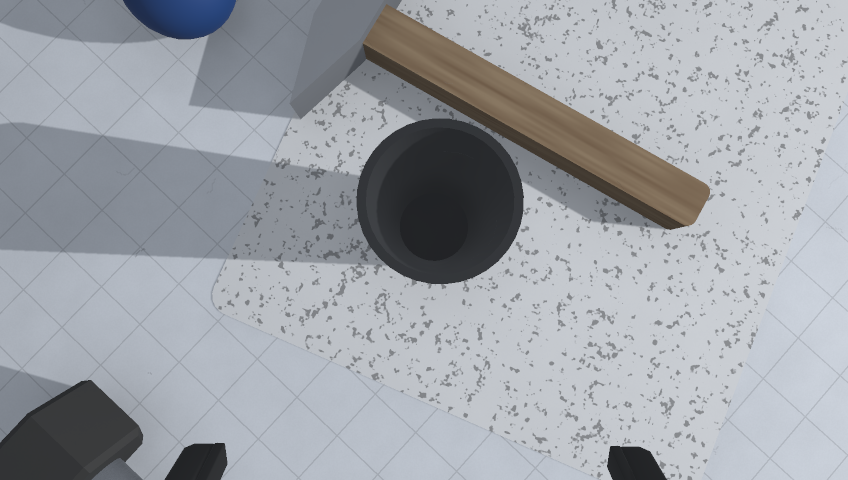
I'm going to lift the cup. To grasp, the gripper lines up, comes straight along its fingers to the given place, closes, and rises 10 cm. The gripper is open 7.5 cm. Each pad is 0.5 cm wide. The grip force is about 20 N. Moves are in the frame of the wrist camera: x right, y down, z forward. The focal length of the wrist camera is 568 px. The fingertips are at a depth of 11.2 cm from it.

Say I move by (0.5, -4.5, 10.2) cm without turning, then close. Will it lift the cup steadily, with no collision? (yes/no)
yes
